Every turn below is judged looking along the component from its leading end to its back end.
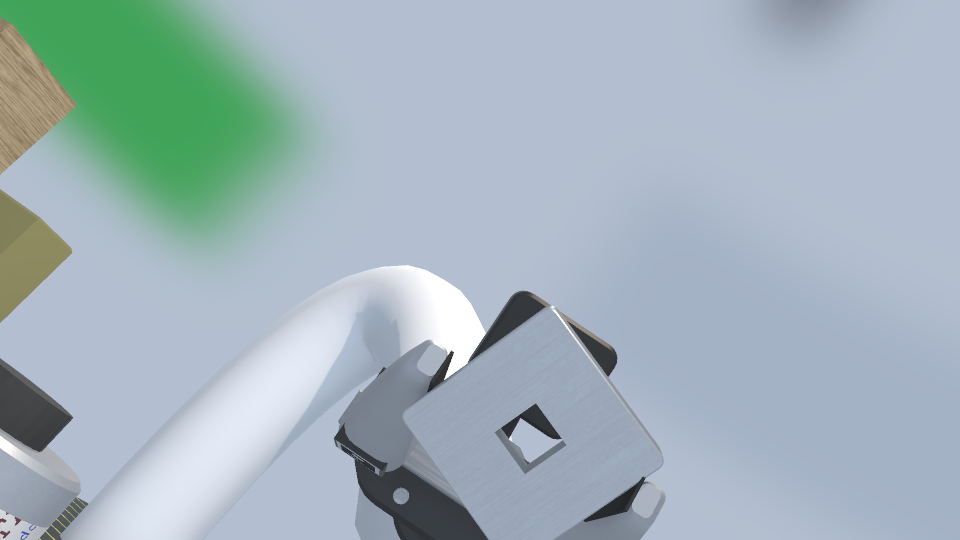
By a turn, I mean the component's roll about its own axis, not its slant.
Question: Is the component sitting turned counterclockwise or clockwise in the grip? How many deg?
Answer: clockwise, 21 deg

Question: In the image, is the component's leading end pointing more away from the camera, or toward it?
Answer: toward
